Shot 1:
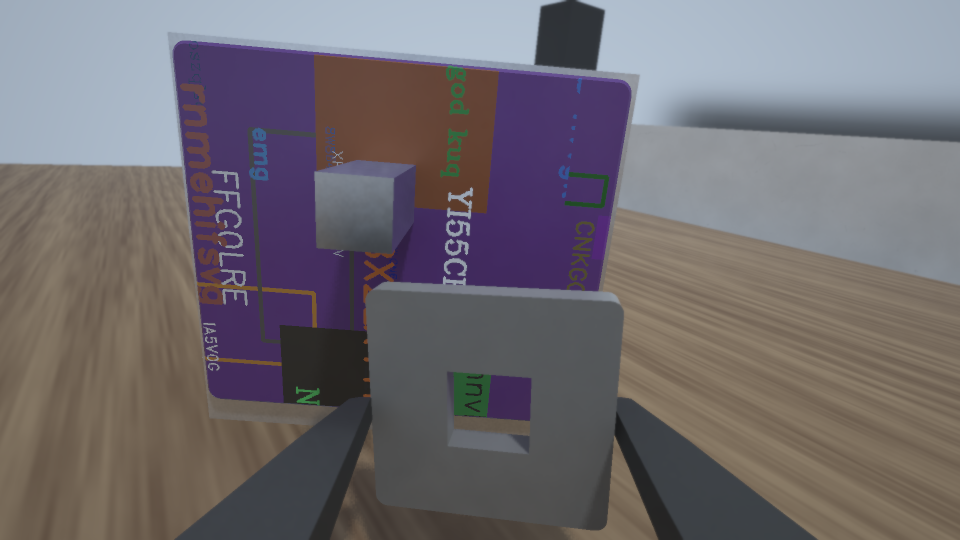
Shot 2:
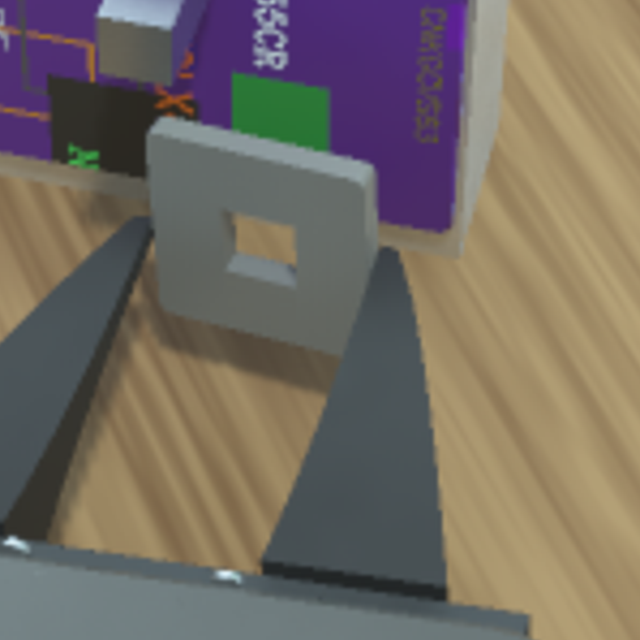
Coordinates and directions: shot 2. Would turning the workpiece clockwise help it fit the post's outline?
Yes.

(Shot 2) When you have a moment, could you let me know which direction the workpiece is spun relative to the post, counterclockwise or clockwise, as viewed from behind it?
Counterclockwise

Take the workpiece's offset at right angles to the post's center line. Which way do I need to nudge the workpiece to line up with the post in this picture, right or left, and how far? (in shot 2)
Left, 33.7 mm

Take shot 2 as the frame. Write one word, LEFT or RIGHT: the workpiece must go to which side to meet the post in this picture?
LEFT

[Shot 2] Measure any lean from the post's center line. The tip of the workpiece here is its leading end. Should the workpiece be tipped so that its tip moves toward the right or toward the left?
Its tip should move toward the left.

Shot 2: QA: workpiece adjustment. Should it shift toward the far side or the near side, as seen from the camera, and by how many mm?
Near side, 21.3 mm

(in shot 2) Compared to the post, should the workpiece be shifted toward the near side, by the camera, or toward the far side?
Toward the near side, 21.3 mm.

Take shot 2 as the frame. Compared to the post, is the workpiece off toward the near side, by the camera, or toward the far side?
Toward the far side, 21.3 mm.
